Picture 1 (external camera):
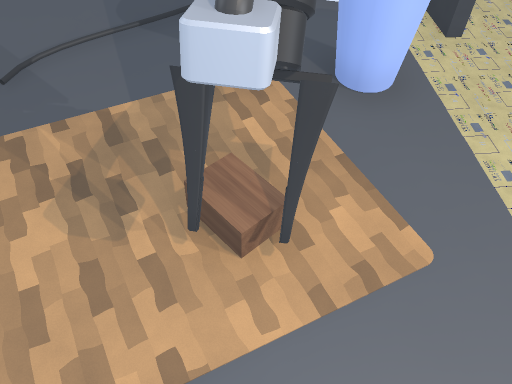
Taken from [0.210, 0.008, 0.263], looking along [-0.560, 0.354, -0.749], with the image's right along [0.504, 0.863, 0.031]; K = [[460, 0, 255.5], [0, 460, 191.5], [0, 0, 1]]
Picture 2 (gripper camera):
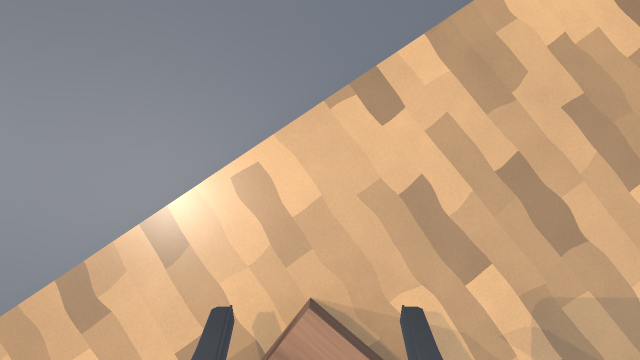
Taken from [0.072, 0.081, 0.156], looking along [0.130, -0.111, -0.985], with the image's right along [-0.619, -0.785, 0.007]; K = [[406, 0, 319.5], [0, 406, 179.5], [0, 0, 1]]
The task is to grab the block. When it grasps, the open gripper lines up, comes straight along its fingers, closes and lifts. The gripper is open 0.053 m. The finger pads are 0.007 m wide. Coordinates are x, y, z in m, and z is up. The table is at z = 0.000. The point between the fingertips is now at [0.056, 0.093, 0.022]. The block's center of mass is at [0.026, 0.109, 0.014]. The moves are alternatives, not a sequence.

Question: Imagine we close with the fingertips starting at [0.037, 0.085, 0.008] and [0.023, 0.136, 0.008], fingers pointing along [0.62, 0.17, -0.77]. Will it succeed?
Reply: Yes

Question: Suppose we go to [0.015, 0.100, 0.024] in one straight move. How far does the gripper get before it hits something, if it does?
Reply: About 0.013 m

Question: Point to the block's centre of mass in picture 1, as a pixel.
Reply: [236, 203]

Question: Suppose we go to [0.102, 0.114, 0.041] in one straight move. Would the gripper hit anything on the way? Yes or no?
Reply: No

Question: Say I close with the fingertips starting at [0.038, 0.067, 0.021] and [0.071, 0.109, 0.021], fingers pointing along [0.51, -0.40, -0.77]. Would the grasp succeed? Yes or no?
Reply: No

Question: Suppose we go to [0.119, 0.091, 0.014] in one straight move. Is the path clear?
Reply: Yes
